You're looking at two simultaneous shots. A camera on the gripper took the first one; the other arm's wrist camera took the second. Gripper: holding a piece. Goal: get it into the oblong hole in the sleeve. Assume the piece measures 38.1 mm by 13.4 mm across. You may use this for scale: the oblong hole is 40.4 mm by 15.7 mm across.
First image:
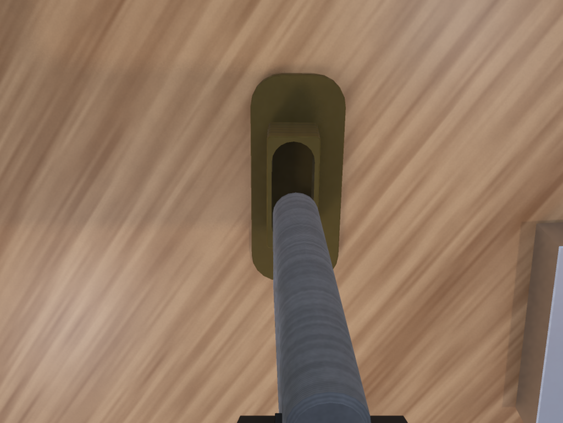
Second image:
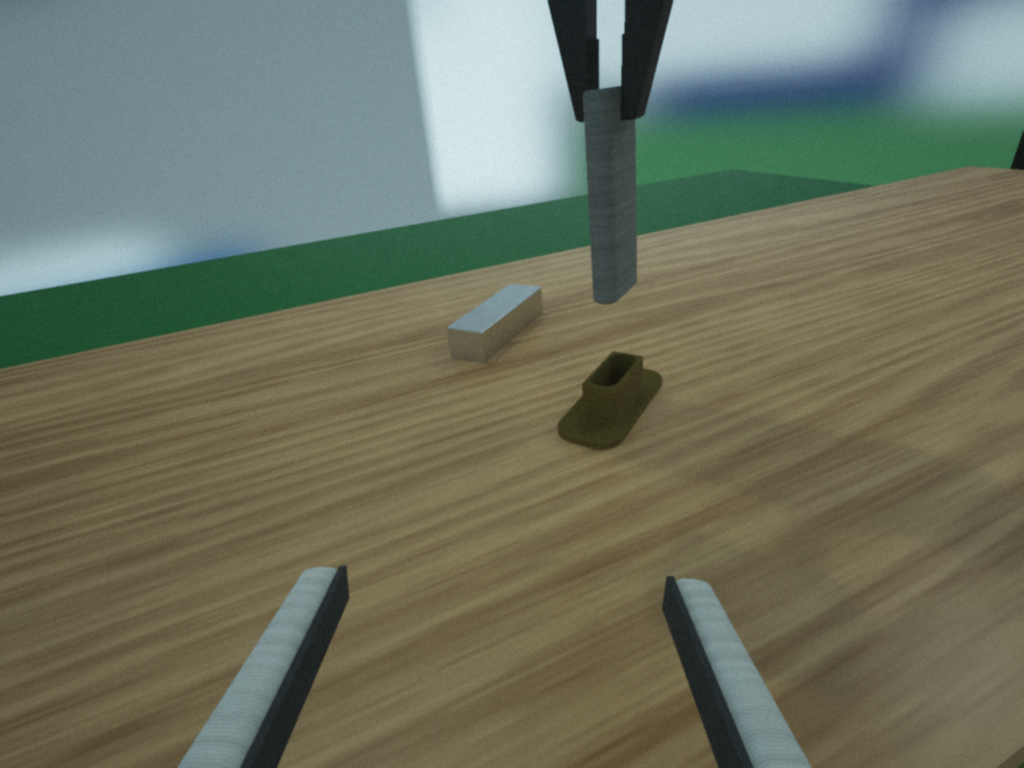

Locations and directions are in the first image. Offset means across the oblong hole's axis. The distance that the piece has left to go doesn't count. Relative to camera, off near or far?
Far
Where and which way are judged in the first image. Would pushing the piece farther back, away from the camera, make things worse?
Yes
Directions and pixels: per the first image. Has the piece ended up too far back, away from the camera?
Yes
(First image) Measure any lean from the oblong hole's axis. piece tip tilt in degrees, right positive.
-2
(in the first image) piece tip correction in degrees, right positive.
2
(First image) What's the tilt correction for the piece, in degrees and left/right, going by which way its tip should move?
2° right
